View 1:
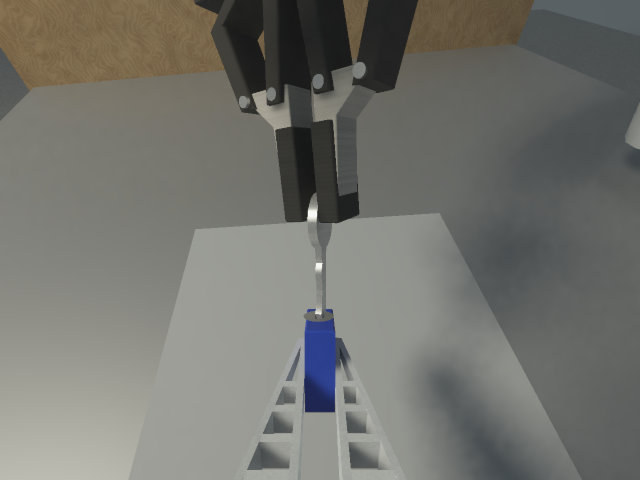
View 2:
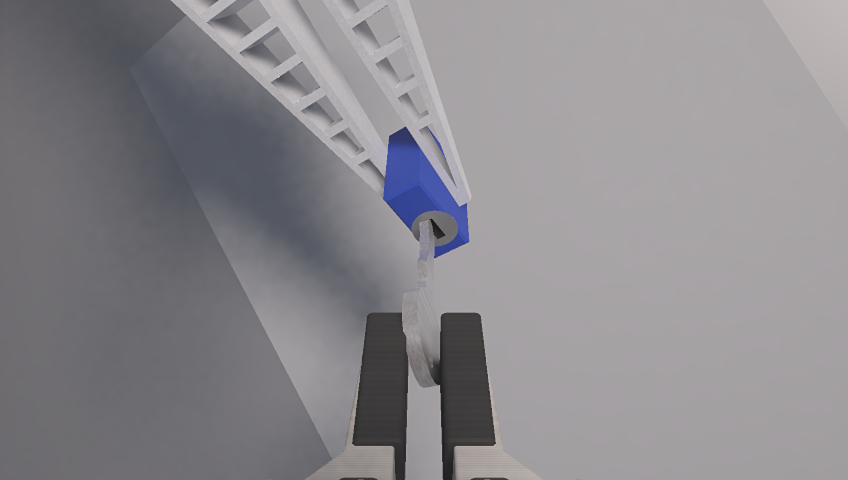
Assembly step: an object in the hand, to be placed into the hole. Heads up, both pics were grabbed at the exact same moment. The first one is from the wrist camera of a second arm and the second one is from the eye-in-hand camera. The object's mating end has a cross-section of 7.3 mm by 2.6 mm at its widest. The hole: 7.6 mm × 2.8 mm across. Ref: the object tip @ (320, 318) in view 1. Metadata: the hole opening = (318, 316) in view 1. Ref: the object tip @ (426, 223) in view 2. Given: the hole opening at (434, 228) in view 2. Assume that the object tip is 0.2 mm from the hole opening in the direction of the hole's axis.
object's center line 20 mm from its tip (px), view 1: (320, 272)
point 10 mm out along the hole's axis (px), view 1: (318, 294)
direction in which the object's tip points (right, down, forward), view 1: [0.00, 0.99, 0.13]
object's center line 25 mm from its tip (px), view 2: (425, 285)
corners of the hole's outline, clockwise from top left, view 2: (423, 222), (431, 218), (445, 235), (437, 239)
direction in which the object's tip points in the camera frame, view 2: [0.02, -0.65, 0.76]
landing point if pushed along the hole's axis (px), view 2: (426, 223)
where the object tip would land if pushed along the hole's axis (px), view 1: (320, 318)

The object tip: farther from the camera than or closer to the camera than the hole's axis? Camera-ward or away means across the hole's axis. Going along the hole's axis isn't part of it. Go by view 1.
closer

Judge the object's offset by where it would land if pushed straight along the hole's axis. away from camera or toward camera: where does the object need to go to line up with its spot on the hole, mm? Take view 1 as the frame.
away from camera, 3.0 mm

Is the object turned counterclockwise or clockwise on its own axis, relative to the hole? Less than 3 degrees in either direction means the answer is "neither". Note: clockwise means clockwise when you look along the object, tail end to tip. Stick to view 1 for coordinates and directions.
clockwise

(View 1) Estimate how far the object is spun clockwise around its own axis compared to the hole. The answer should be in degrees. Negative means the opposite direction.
17

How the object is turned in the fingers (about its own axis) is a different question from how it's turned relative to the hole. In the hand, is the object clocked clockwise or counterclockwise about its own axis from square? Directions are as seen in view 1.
counterclockwise

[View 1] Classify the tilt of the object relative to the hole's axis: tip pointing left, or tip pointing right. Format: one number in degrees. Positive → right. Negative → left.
0

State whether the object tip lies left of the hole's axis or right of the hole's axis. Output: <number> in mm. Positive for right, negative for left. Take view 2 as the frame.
-2.3

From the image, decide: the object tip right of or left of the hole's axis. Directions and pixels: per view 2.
left

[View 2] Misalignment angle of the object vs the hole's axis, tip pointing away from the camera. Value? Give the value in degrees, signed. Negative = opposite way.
0

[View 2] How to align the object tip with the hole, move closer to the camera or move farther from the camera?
farther

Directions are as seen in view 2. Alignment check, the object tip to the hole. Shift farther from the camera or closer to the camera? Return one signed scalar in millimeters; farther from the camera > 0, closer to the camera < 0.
2.1
